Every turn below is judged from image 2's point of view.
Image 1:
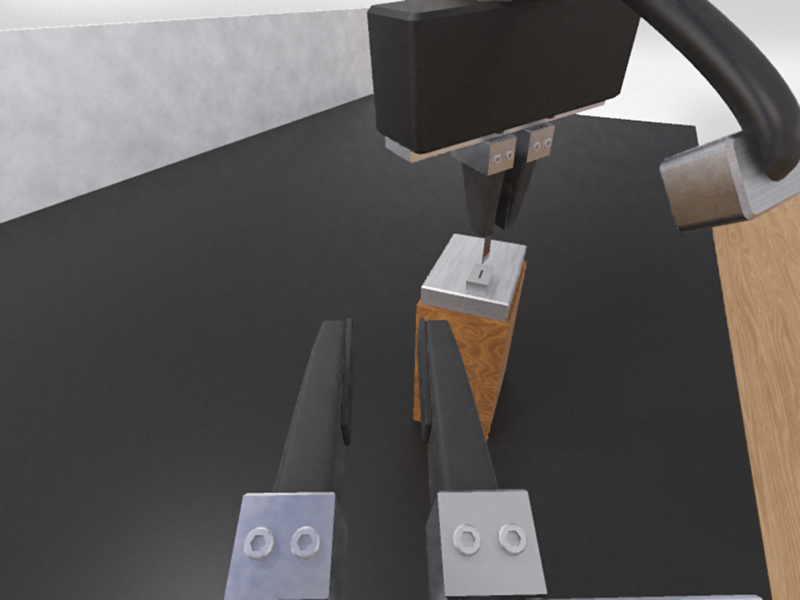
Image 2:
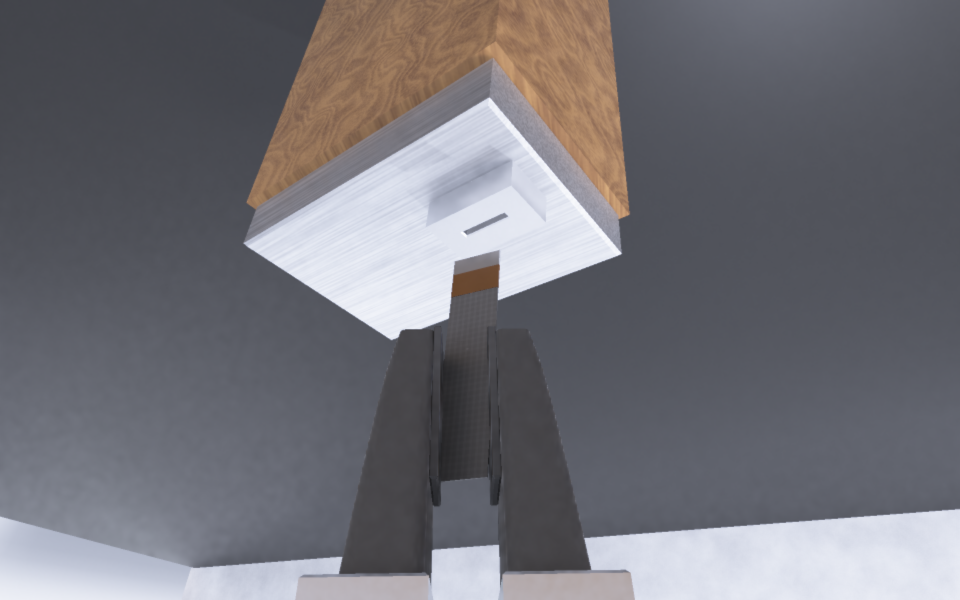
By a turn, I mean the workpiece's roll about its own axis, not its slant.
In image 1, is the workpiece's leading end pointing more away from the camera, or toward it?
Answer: away
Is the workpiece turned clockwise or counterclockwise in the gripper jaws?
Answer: counterclockwise
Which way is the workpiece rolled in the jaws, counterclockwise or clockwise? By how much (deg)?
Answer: counterclockwise, 27 deg
